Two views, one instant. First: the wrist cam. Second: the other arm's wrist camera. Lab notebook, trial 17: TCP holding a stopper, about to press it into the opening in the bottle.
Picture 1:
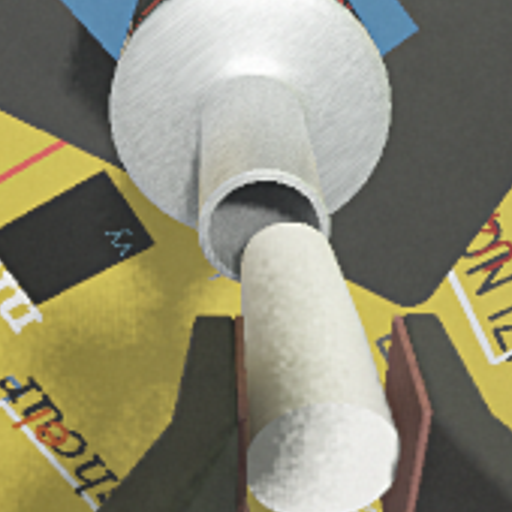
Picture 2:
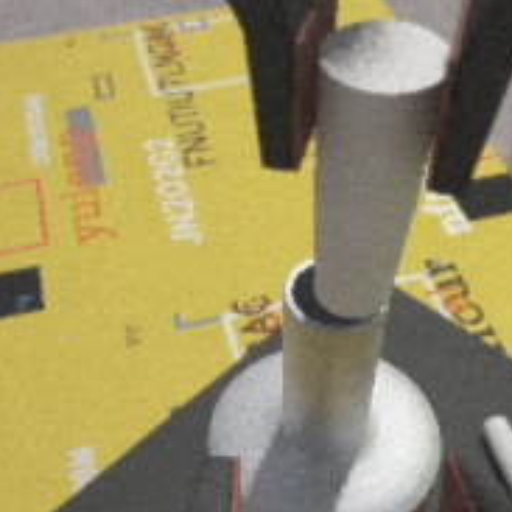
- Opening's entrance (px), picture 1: [264, 231]
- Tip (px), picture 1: [287, 263]
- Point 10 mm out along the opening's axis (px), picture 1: [267, 263]
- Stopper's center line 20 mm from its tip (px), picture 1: [301, 338]
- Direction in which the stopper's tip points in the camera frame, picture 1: [-0.02, -0.48, 0.88]
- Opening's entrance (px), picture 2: [336, 291]
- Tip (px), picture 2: [352, 289]
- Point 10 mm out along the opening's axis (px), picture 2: [339, 252]
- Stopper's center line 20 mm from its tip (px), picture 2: [364, 203]
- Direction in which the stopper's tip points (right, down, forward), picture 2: [0.01, 0.57, 0.82]
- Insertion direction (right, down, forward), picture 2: [0.03, 0.58, 0.82]
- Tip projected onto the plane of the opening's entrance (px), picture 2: [350, 305]
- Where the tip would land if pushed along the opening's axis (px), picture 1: [285, 248]
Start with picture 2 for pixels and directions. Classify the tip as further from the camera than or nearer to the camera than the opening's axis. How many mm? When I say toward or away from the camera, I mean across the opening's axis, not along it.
3 mm nearer
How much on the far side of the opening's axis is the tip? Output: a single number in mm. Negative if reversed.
-3
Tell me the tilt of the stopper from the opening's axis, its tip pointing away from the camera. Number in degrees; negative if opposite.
0
